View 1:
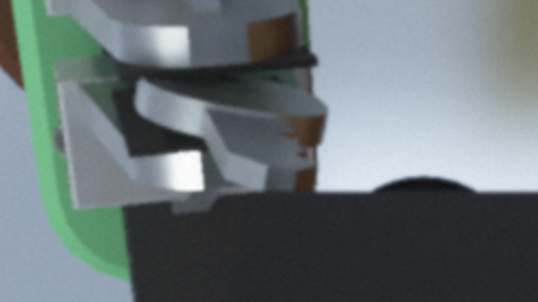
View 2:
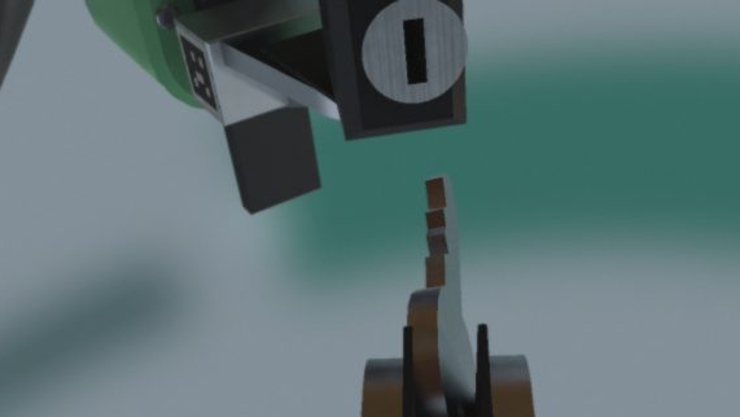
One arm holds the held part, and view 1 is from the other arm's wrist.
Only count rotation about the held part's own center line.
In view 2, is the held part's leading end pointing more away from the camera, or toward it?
away
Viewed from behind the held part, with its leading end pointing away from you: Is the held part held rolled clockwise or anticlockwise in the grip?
anticlockwise
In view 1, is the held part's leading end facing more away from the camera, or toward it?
toward
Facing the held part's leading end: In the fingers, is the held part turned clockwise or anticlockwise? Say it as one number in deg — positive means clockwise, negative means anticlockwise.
14
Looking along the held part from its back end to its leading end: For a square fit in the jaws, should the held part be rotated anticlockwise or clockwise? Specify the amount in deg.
clockwise, 14°
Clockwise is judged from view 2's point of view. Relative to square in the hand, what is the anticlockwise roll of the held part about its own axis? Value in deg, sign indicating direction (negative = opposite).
14
